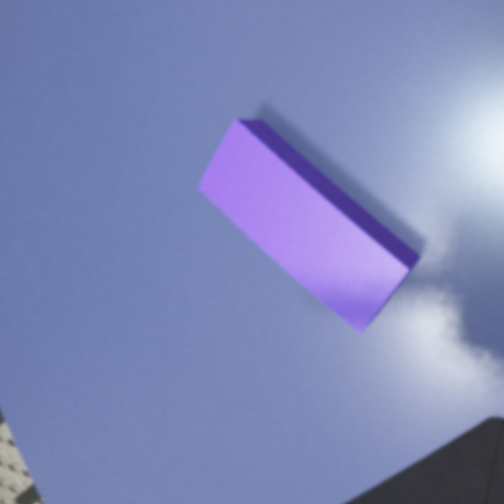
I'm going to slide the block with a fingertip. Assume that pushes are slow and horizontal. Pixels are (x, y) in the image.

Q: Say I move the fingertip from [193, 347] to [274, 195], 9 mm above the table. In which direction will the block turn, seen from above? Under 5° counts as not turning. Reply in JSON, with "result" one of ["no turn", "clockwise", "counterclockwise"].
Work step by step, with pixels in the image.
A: In the image, it goes mostly up.
The center of mass is at [304, 221]. Projected to the push's height, it's at [300, 222].
The push's line passes left of the center of mass.
Pushing up, left of the center of mass, turns it clockwise.
Answer: {"result": "clockwise"}
